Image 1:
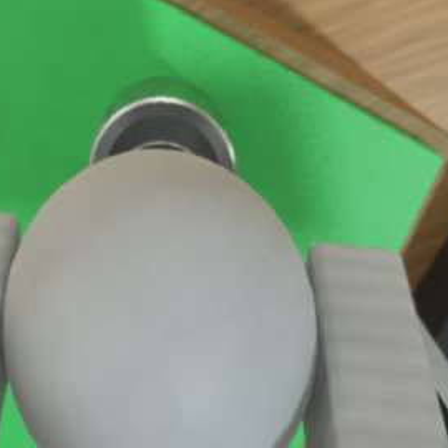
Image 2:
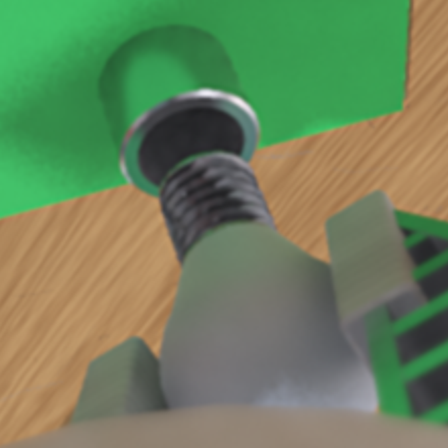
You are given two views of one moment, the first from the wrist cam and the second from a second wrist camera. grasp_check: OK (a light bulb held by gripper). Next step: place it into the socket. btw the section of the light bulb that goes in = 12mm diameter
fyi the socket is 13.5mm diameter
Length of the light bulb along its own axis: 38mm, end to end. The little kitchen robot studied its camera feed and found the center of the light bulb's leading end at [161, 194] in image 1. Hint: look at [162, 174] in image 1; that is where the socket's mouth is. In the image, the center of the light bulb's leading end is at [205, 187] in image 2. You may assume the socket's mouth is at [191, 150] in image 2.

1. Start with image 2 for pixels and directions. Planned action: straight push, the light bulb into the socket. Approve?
Yes. It's lined up and straight, so guide it straight in.

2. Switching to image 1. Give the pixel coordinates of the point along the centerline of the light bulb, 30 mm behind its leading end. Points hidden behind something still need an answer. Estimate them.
[157, 342]

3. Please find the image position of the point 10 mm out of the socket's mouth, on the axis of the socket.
[161, 205]

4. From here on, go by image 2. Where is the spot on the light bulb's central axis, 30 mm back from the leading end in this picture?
[283, 390]

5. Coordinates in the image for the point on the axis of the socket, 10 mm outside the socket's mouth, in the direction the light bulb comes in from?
[213, 208]

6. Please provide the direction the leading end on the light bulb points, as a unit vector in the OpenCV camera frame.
[-0.29, -0.77, 0.57]

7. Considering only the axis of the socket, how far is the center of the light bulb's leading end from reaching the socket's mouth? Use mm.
6 mm

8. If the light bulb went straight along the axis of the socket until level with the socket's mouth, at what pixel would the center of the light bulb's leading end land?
[191, 149]

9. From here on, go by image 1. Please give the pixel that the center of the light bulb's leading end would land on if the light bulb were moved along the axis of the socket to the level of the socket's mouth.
[162, 175]
